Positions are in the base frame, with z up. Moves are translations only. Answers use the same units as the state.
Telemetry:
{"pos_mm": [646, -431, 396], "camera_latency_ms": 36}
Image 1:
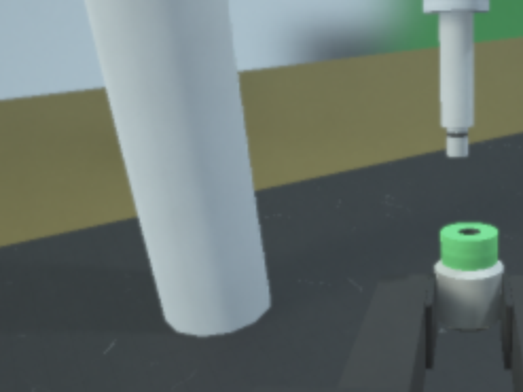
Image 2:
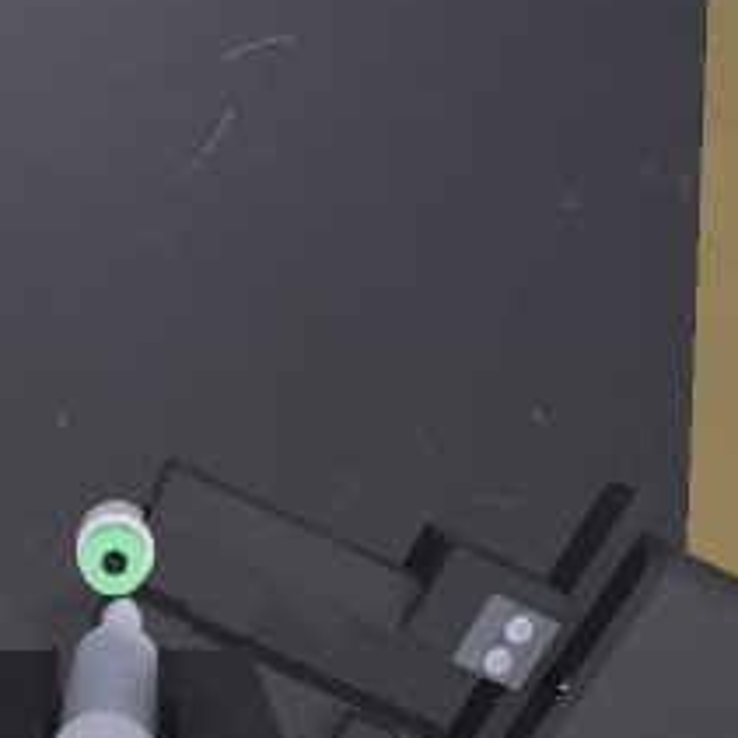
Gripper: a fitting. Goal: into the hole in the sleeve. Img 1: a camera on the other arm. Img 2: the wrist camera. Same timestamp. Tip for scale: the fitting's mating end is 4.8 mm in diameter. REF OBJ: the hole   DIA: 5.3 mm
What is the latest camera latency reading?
36 ms
